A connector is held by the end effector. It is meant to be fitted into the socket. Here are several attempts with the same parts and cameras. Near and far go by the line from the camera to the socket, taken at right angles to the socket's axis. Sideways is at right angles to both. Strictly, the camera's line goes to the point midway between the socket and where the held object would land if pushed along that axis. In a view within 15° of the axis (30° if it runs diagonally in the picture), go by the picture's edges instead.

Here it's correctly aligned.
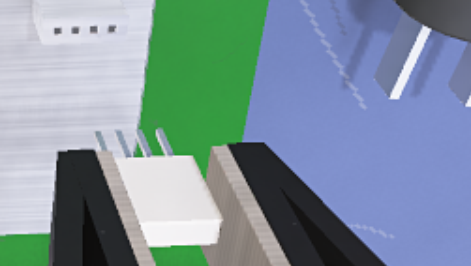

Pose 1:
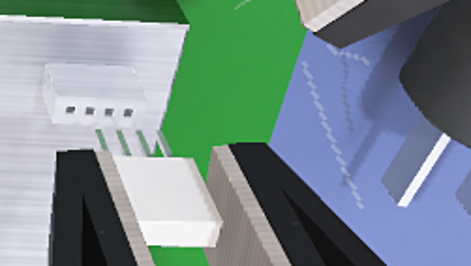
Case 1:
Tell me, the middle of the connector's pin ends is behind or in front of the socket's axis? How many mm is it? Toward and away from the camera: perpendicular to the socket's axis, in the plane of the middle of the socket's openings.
1 mm in front
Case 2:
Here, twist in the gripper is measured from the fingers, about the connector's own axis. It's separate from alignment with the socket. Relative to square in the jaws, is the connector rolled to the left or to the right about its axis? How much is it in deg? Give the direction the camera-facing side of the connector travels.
4° right
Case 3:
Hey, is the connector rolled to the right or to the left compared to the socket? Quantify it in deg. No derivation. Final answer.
2° left

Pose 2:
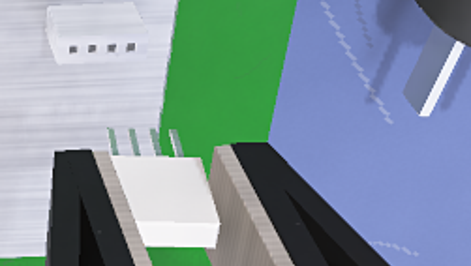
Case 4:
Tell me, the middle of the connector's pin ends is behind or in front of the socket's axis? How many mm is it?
3 mm behind
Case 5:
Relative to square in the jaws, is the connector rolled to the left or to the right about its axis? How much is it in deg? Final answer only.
0°
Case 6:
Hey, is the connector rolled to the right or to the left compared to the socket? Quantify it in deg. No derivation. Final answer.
0°

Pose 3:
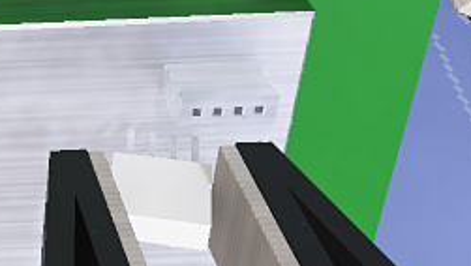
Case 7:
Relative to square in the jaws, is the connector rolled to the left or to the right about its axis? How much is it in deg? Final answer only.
0°
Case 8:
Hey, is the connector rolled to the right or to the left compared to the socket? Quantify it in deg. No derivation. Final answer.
0°

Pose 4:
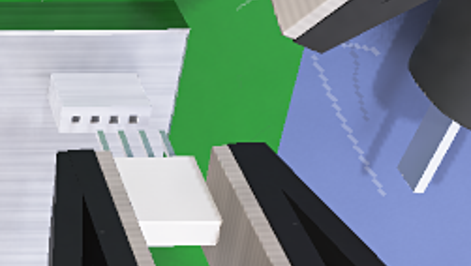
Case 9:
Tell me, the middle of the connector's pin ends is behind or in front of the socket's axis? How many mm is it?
5 mm in front
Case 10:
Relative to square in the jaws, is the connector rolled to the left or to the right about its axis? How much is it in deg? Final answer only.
2° right
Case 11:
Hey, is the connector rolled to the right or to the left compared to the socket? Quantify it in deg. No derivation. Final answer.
1° left

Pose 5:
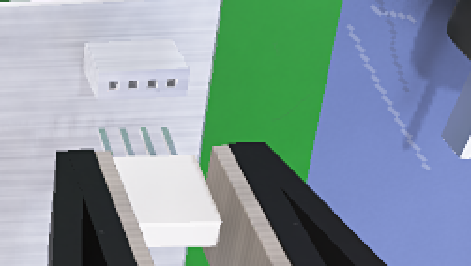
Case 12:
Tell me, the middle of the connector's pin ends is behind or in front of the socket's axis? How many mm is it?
2 mm in front
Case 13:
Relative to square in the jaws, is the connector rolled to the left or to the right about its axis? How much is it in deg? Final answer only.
0°
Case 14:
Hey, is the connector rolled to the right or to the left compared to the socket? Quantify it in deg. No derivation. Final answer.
0°

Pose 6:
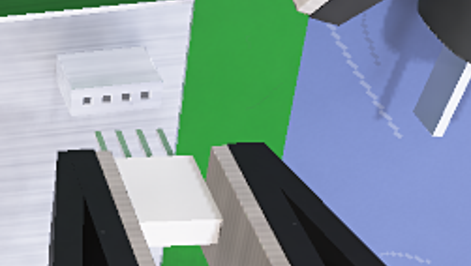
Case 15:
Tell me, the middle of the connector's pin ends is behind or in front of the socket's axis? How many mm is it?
2 mm in front
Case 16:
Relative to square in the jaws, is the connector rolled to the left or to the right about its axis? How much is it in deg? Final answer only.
0°
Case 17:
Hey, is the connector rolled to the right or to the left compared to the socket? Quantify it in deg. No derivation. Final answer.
2° right

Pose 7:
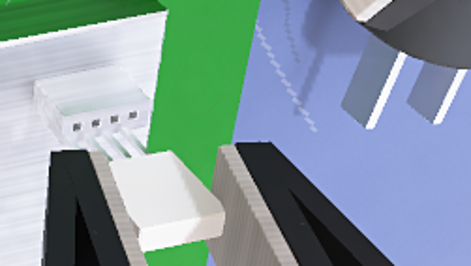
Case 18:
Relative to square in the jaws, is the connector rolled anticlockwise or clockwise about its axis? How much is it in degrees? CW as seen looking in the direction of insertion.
3° clockwise
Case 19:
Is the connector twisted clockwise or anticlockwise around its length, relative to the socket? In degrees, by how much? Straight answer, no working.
3° clockwise
